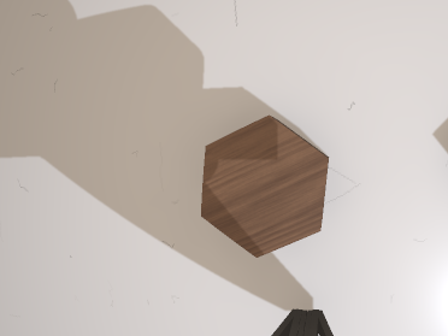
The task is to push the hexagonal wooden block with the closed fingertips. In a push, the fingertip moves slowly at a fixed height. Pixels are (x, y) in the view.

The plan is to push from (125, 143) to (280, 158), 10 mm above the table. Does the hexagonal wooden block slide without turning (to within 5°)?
No
